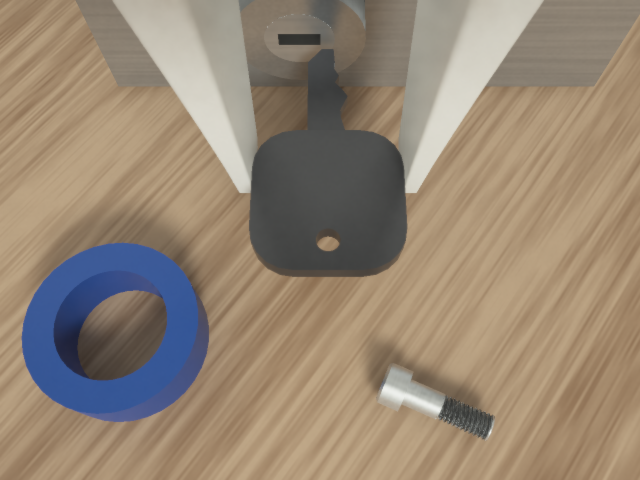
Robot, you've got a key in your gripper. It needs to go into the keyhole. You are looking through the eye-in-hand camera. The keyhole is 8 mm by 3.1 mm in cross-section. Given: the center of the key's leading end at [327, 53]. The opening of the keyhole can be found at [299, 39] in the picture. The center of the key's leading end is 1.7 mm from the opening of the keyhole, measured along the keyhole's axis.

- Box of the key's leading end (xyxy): [321, 49, 333, 57]
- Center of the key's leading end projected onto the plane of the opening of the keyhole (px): [327, 46]
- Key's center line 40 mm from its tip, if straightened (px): [327, 249]
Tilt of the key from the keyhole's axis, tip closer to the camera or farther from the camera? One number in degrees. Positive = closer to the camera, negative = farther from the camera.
0
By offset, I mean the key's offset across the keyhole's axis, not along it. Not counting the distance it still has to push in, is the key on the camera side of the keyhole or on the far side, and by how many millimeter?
On the far side, 1.8 mm.
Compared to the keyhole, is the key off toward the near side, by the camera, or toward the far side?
Toward the far side, 1.8 mm.
